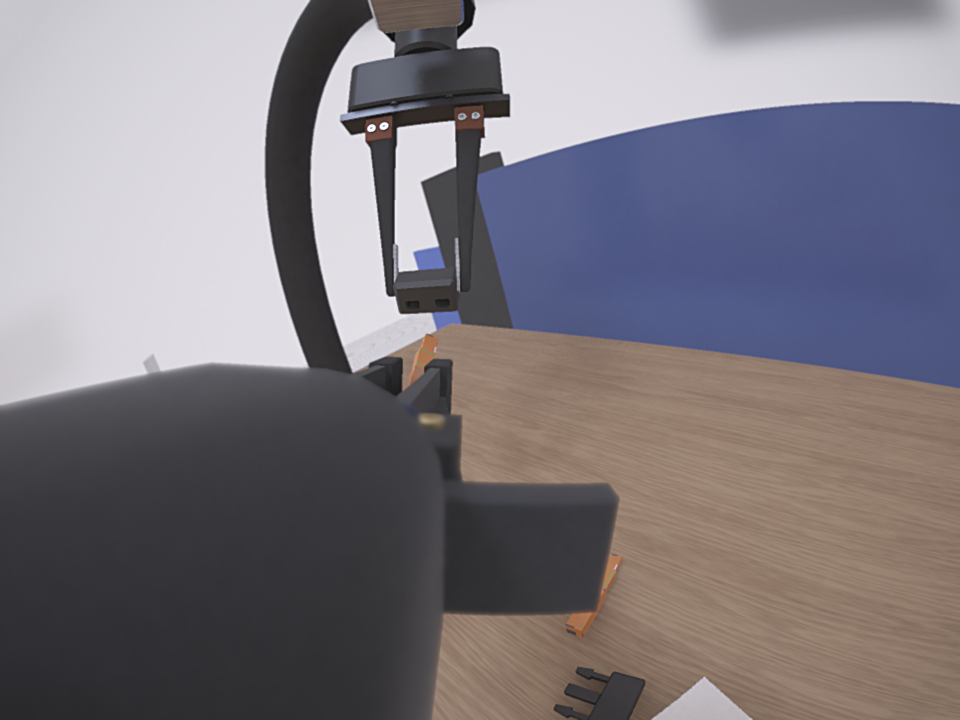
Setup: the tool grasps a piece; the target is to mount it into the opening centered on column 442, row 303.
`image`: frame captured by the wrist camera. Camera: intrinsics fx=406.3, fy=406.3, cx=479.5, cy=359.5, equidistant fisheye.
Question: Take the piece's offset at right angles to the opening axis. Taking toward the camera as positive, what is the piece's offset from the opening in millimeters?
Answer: -7.7 mm
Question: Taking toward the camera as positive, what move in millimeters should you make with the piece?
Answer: 7.7 mm
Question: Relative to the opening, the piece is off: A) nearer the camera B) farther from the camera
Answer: B
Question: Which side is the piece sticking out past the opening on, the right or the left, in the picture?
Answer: left
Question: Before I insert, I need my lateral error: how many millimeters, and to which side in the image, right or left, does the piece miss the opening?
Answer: 2.4 mm, left
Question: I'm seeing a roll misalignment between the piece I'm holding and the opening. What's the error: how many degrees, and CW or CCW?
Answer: 34° CW
